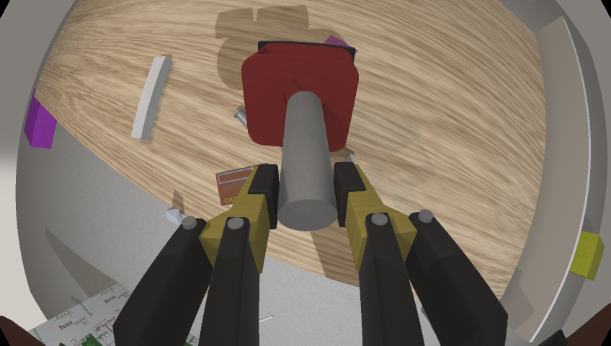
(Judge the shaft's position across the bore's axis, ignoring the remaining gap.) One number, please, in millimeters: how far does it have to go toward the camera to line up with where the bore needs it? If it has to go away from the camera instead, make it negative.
+7.5 mm
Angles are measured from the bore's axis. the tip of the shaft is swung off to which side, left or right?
left
